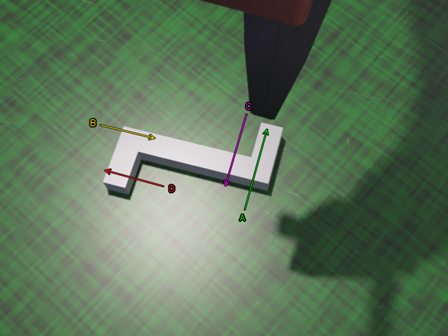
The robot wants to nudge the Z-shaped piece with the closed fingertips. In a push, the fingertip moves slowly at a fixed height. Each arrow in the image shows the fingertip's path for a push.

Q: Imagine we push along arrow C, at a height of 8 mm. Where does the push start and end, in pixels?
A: From (246, 114) to (225, 185)

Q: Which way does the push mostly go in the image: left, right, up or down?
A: down

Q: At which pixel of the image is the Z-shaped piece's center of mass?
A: (195, 158)

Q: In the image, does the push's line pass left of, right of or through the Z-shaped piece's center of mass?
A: Right of it

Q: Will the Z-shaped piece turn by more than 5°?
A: Yes.
